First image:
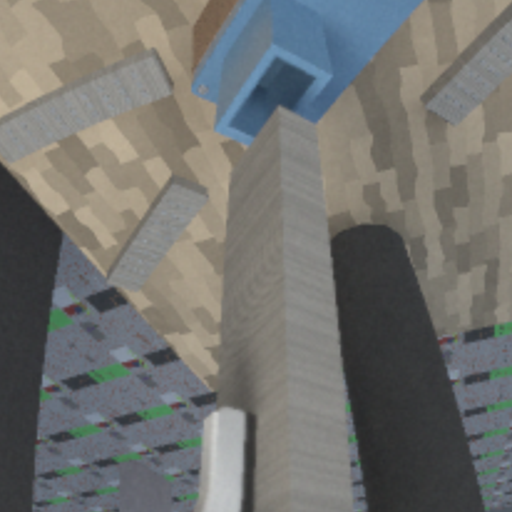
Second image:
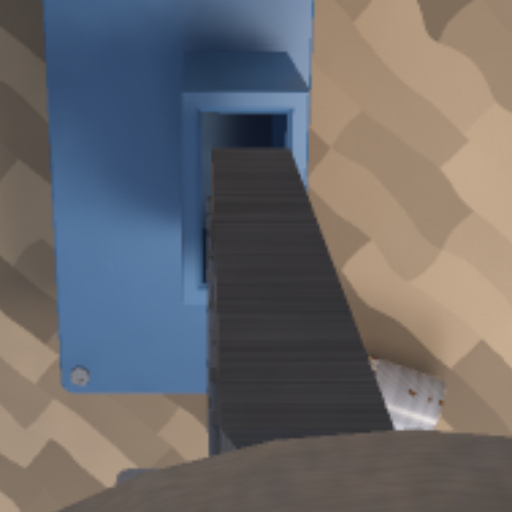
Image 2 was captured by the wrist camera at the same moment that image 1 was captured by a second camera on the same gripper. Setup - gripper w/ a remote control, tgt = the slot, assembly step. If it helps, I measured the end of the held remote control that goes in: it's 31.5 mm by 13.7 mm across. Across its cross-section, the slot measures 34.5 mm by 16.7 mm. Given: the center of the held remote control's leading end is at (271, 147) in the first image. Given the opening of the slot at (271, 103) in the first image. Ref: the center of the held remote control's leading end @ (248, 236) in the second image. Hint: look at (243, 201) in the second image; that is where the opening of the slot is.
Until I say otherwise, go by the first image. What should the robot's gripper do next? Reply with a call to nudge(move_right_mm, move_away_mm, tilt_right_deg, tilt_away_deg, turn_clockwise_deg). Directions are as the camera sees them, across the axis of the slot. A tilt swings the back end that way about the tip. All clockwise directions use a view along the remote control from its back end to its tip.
nudge(0.1, -0.2, 0, 0, 0)
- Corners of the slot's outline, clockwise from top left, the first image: (276, 58), (316, 79), (266, 145), (228, 127)
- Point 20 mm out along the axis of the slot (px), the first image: (271, 131)
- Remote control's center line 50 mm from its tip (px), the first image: (272, 251)
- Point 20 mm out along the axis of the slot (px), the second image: (247, 224)
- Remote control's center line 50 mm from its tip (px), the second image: (260, 320)
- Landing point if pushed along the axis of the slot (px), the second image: (243, 200)
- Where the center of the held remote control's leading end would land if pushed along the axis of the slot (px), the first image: (270, 104)
